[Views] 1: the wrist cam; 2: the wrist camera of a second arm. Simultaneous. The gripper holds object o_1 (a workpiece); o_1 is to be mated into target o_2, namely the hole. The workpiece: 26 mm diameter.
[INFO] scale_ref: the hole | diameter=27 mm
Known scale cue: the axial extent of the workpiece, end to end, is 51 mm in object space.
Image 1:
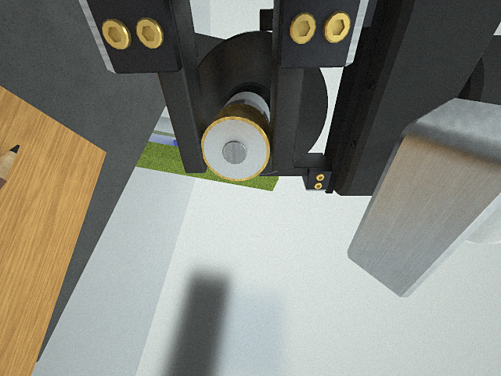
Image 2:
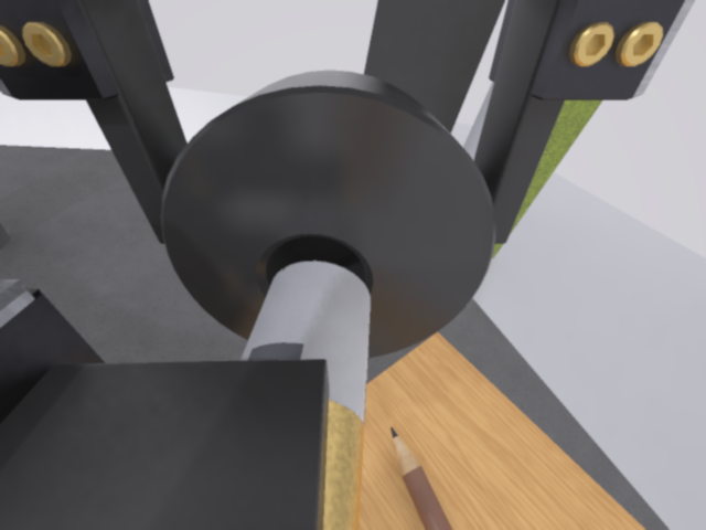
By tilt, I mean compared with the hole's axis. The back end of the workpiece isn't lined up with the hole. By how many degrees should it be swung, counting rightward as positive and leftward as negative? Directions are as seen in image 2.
+4.0°
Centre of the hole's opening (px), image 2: (315, 282)
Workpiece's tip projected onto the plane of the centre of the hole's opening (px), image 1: (247, 114)
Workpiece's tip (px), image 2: (320, 297)
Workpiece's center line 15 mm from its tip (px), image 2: (309, 348)

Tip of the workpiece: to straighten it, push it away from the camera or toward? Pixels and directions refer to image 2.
Away

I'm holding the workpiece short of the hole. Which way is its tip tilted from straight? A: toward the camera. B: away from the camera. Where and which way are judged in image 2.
A
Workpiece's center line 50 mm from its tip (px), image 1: (234, 151)
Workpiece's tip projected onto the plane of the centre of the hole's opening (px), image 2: (321, 288)
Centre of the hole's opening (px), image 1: (250, 111)

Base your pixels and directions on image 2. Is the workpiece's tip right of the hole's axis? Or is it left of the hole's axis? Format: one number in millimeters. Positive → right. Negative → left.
+2.0

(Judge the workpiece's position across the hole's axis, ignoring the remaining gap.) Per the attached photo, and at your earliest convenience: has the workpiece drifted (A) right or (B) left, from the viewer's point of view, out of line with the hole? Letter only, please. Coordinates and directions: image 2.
A

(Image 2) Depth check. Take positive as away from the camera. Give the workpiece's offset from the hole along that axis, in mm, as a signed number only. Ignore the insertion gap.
+1.7

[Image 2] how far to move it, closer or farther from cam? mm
closer, 1.7 mm
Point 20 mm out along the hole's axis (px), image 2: (305, 346)
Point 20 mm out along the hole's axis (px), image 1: (249, 124)
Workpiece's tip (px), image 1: (247, 116)

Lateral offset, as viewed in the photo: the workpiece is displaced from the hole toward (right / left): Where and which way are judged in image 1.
Left
